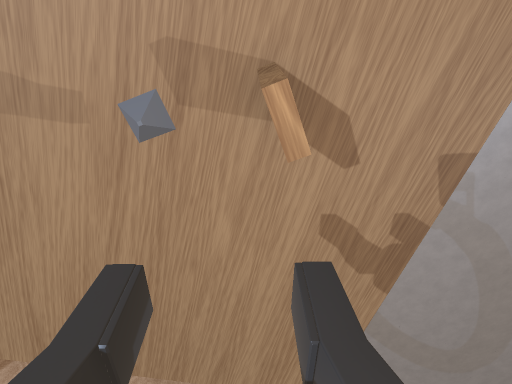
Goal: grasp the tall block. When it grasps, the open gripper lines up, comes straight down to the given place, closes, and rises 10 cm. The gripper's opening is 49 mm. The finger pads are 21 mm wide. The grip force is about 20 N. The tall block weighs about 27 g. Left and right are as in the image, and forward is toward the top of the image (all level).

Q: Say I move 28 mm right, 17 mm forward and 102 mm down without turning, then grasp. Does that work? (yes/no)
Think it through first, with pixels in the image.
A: Open fingertips: (238, 141) and (318, 140)
Their height above the table: 54 mm
Way in: clear.
The fingers overlap it by 27 mm from their tips.
Width at the pads: 18 mm
Once gripped, the pads press on it head-on.
Weight: about 27 g
Center of mass: (280, 105), 16 mm horizontally from the middle of where it's gripped
The pads can hold that.
Answer: yes

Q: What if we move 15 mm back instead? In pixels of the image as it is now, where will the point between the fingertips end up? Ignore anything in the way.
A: (223, 317)

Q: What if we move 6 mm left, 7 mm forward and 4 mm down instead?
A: (202, 263)

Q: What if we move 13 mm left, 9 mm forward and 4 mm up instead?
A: (177, 276)

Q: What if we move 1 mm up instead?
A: (220, 290)

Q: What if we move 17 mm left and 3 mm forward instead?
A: (168, 281)

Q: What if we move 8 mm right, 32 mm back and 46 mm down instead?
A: (246, 266)

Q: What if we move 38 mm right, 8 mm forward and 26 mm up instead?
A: (359, 336)
